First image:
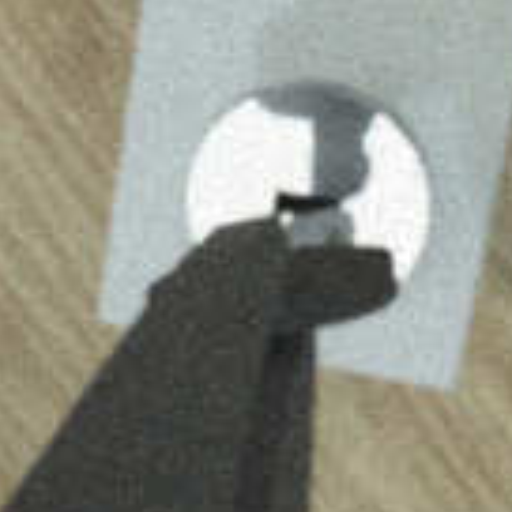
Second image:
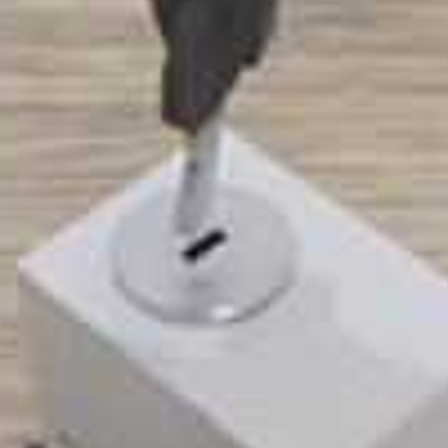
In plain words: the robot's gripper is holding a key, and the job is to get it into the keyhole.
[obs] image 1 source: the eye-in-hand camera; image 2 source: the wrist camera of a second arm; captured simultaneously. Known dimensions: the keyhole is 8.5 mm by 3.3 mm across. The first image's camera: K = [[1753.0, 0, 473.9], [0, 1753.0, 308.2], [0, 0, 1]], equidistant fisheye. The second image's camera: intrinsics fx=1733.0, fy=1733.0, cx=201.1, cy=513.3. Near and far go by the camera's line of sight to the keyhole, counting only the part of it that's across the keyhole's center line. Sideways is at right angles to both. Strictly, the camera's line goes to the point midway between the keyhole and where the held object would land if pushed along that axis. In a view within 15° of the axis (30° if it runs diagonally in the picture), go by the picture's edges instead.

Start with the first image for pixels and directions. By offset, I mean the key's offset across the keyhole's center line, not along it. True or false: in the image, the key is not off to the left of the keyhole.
True
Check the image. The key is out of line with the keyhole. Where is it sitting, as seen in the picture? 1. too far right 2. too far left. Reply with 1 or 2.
1
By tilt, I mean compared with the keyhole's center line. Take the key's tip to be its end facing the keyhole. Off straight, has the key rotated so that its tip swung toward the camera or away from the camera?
Away from the camera
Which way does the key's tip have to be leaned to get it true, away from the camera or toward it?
Toward
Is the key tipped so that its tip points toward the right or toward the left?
Its tip points toward the right.
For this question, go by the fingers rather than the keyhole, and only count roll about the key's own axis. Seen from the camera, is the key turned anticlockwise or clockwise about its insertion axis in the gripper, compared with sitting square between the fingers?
Clockwise
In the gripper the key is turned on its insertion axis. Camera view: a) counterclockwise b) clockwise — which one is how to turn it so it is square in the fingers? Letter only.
a
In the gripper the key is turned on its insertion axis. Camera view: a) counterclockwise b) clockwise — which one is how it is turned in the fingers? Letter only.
b
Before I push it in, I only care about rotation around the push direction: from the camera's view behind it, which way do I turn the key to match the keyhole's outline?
Clockwise
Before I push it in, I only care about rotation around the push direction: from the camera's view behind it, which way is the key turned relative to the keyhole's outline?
Counterclockwise
